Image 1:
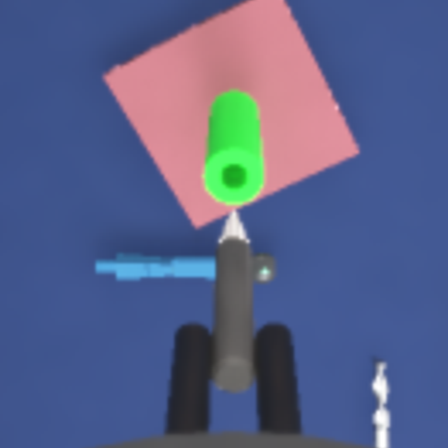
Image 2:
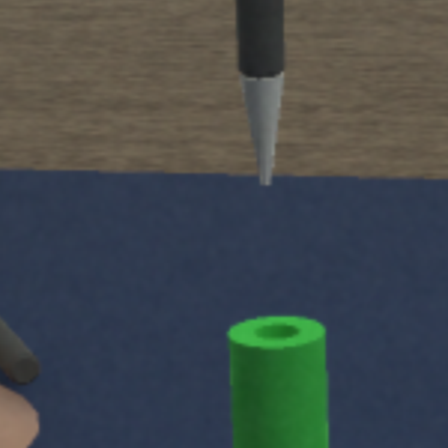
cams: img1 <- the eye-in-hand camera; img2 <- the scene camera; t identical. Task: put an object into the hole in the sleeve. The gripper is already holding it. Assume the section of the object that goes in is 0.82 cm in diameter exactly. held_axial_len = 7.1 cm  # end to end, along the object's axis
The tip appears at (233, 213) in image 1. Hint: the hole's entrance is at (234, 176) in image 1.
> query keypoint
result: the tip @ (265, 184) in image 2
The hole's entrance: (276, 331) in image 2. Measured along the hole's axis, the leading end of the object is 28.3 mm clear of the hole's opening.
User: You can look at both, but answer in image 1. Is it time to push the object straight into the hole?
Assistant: No. Move the object 1.3 mm away from the camera. Then push it straight in.
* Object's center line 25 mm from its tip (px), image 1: (233, 259)
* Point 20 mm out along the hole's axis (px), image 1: (234, 204)
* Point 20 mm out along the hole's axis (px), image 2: (273, 228)
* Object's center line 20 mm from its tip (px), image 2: (261, 78)
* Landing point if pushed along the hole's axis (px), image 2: (271, 330)
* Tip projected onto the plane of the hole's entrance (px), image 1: (233, 172)
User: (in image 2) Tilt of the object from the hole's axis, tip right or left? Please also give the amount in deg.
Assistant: 0°
